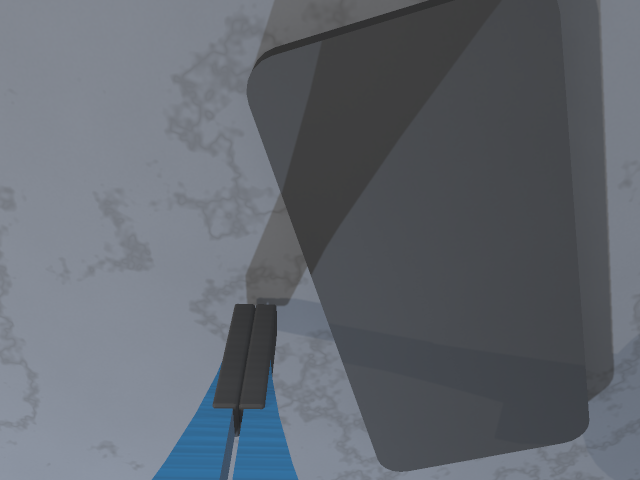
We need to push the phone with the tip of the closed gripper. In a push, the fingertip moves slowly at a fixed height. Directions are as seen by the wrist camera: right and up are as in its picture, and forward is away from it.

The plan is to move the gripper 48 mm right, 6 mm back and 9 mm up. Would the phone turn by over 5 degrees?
No.

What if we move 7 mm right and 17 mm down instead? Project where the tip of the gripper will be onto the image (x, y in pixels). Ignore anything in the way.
[281, 379]

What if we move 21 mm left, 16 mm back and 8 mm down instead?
[165, 360]
